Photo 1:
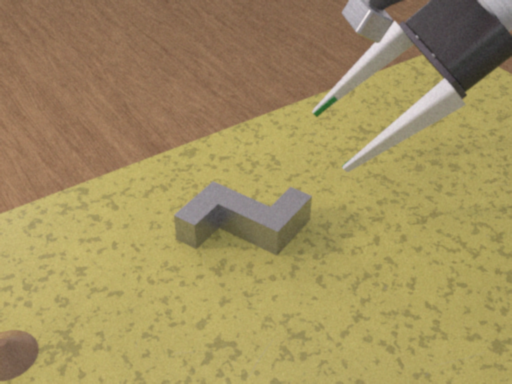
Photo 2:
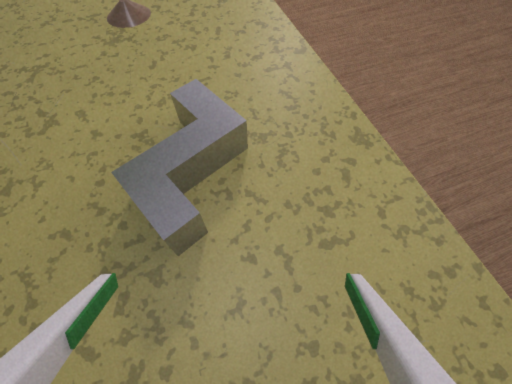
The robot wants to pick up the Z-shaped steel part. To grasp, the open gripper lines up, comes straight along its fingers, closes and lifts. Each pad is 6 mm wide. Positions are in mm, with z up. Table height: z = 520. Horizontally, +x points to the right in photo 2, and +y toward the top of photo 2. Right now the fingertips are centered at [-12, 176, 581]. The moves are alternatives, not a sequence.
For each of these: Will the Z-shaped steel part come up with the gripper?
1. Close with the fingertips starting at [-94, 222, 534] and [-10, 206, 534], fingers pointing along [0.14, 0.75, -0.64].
No.
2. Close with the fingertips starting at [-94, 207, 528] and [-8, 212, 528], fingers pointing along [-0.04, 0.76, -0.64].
No.
